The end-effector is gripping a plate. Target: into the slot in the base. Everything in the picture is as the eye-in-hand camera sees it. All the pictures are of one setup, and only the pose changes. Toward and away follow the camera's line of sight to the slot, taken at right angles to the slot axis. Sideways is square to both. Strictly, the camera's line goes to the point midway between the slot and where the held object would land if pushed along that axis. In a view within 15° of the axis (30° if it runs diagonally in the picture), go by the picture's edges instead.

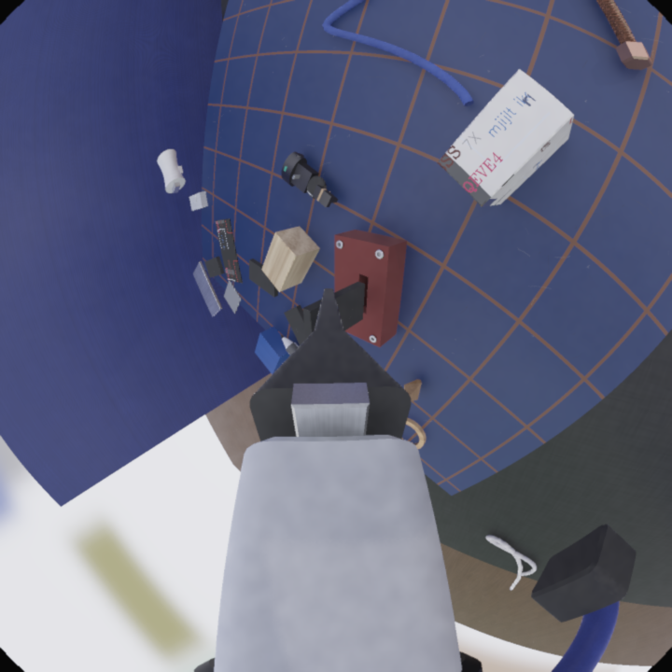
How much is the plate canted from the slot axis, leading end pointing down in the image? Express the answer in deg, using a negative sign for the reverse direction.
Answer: 0
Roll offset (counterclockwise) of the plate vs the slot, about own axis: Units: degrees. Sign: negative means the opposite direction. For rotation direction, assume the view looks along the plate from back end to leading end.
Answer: 0
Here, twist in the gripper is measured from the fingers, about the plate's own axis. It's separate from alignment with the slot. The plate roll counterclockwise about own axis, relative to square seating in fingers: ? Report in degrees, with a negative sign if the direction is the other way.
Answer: 0
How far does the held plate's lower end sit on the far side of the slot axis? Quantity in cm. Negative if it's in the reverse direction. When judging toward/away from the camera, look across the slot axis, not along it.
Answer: -0.39
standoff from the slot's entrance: 0.88 cm

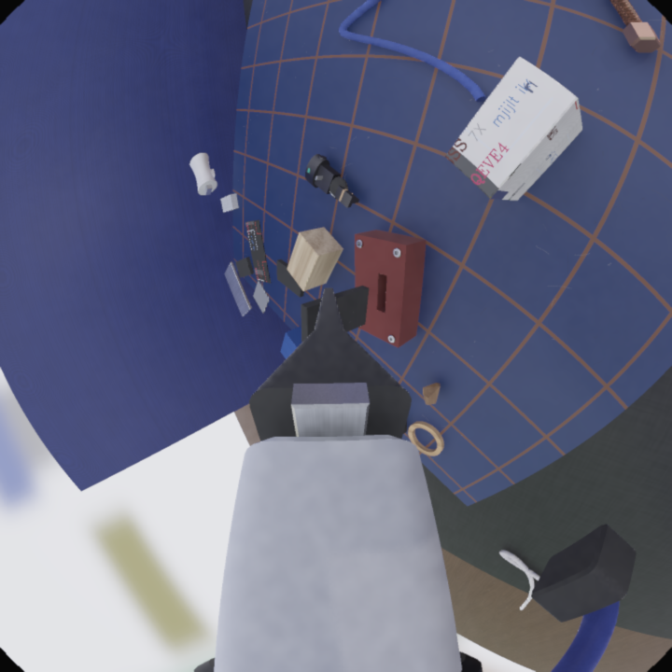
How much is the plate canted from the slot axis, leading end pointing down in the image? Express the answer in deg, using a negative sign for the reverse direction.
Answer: 3
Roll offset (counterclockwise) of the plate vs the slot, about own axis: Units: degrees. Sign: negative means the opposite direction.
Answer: -3
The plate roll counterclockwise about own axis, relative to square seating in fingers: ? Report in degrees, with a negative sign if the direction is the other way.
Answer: 0
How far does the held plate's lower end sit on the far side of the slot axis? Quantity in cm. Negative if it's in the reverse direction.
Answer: 0.11
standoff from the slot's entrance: 1.70 cm

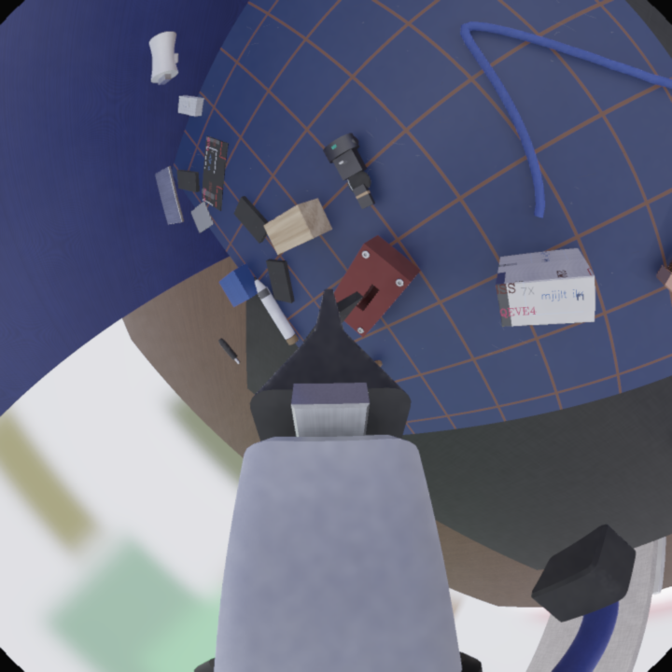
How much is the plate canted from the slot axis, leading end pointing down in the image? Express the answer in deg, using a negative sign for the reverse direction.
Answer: 3
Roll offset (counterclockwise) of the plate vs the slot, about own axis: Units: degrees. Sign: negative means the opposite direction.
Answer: 0
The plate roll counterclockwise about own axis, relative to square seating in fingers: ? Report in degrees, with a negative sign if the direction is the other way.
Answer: -31
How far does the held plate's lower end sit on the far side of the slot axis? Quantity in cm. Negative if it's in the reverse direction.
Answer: -1.00
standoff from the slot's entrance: 3.20 cm

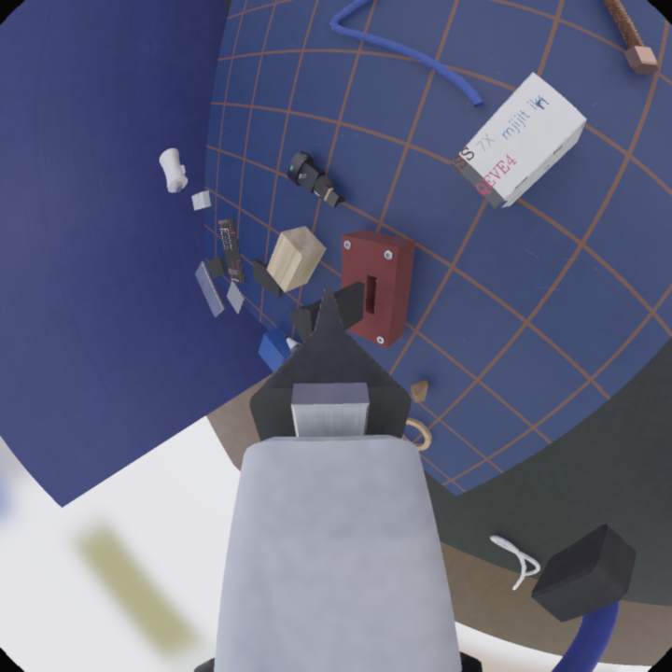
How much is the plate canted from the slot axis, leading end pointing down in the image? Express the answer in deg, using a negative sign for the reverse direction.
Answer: 0
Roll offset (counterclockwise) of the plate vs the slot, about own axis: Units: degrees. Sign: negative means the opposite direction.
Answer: 0
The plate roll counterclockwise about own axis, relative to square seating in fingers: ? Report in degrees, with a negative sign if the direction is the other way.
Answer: 0
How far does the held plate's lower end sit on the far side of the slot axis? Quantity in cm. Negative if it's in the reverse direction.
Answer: 0.00
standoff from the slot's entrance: 1.08 cm

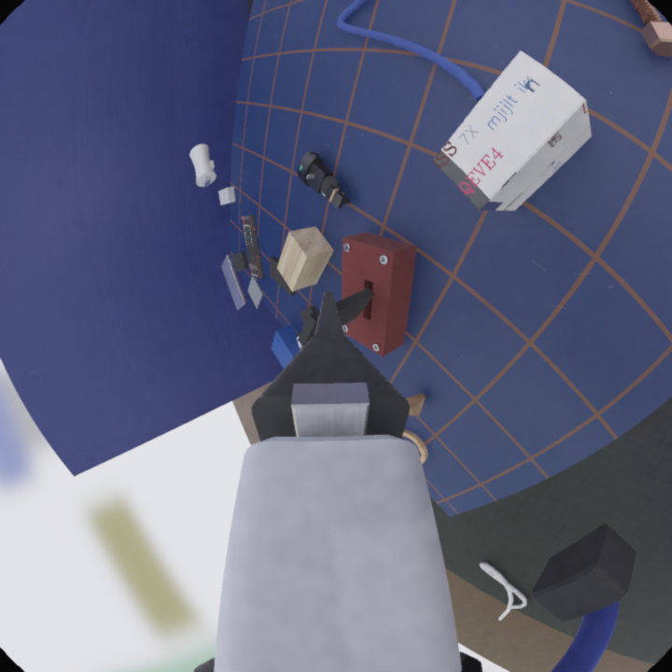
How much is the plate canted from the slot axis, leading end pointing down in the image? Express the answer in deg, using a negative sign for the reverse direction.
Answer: -3
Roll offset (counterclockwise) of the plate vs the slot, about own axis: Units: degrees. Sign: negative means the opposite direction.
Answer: -30
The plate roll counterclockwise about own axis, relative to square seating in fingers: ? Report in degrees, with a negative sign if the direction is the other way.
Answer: -30
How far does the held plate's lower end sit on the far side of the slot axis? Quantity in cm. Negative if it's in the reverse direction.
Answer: 0.03
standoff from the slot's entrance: 0.42 cm

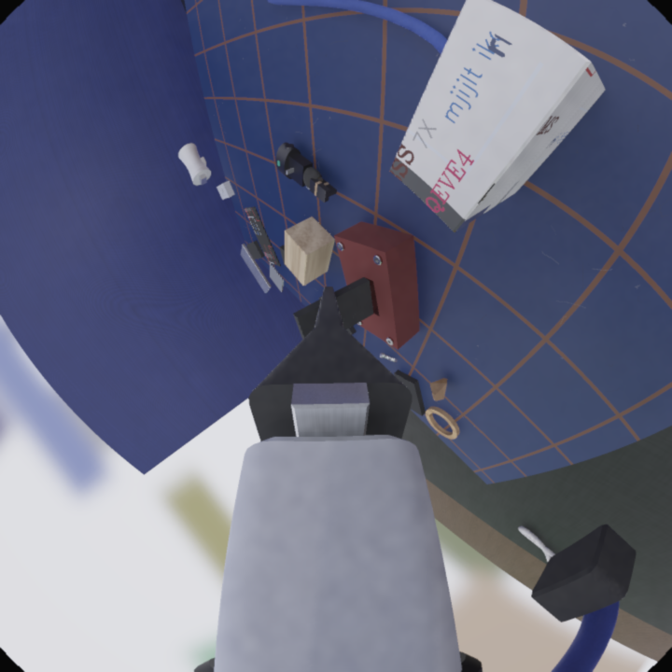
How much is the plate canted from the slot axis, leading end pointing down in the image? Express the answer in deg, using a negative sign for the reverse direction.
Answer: 6
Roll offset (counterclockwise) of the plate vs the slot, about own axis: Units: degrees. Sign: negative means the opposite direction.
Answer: -2
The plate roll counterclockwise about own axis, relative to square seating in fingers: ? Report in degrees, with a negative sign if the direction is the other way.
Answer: -4
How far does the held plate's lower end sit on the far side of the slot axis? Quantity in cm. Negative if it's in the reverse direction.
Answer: -0.17
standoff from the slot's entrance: 0.21 cm

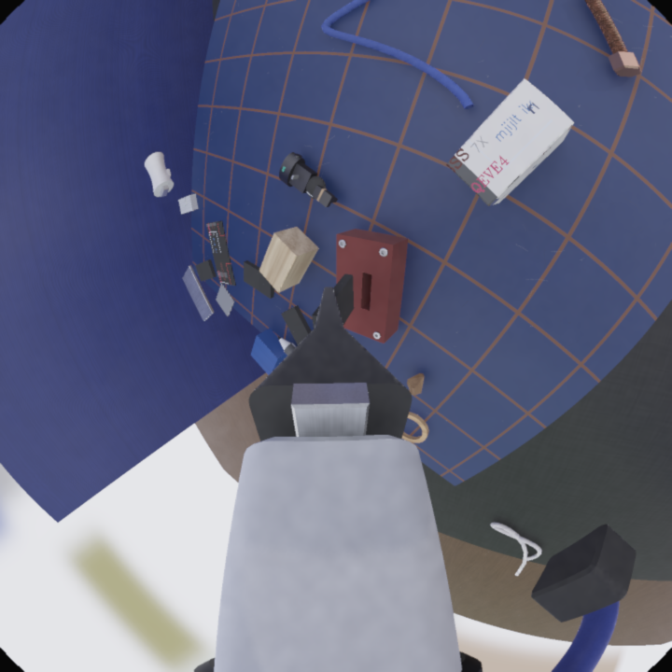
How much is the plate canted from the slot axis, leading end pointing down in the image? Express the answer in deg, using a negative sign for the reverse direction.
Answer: -15
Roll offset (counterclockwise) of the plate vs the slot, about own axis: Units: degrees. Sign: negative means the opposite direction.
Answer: 0
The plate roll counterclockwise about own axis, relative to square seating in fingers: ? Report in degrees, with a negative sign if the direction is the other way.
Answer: 1
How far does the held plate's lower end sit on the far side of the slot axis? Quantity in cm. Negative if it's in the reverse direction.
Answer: 0.01
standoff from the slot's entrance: 1.37 cm
